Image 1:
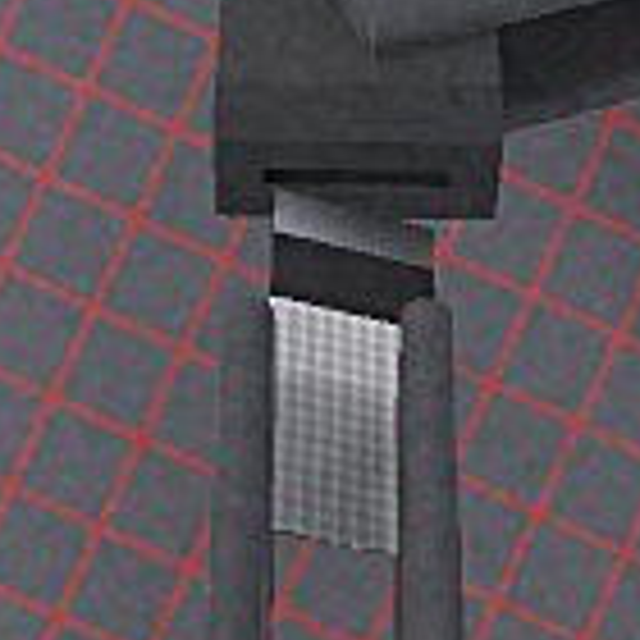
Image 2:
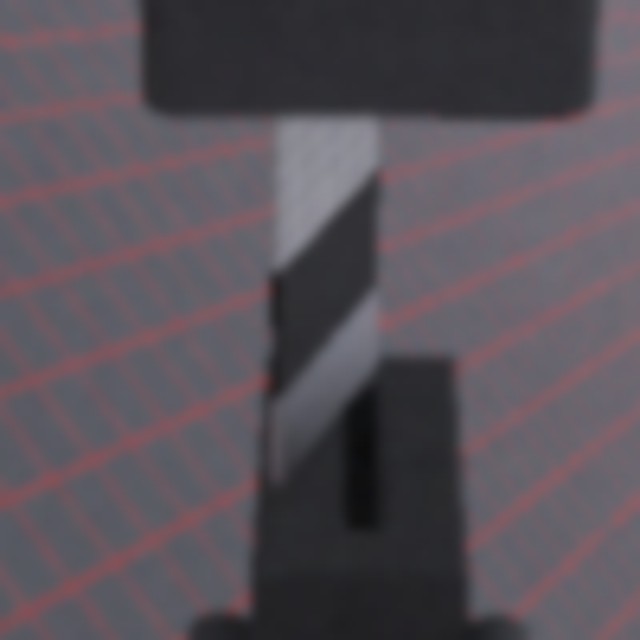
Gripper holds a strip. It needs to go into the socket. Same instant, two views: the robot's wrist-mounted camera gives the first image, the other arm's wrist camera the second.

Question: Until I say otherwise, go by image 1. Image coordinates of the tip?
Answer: [354, 210]

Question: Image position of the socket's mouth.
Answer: [356, 180]

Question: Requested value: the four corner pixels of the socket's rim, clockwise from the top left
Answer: [264, 171], [449, 174], [448, 189], [264, 186]

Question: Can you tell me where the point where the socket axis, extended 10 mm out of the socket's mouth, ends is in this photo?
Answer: [356, 285]

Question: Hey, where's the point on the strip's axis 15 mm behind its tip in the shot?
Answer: [353, 373]

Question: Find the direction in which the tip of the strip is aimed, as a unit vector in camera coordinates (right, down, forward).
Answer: [0.02, -0.74, 0.67]

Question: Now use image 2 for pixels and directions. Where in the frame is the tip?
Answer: [326, 419]

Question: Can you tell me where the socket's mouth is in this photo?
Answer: [360, 452]

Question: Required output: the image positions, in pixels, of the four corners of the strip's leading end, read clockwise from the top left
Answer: [367, 362], [376, 363], [282, 481], [272, 479]

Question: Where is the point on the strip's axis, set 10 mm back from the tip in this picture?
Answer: [327, 215]

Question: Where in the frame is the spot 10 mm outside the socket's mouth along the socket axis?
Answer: [362, 251]

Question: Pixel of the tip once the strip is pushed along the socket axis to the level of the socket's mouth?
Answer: [326, 451]

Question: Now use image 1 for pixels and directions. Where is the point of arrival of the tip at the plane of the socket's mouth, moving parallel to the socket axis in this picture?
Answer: [354, 194]

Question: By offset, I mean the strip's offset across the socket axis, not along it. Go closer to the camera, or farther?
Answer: Closer.

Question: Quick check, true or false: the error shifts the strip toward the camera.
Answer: False

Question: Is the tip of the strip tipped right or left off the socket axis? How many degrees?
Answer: 0°

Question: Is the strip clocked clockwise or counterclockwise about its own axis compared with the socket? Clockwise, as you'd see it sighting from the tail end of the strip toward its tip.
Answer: clockwise

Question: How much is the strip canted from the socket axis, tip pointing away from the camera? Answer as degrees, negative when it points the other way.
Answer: 0

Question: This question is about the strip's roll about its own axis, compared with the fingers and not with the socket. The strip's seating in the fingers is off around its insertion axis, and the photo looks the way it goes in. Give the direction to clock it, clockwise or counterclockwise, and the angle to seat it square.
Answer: counterclockwise, 20°

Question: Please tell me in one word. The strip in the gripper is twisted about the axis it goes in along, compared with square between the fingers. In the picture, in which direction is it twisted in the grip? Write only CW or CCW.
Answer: CW

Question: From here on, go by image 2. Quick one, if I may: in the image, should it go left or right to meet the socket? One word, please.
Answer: right

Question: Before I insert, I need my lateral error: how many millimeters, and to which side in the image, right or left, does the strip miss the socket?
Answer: 1.5 mm, left
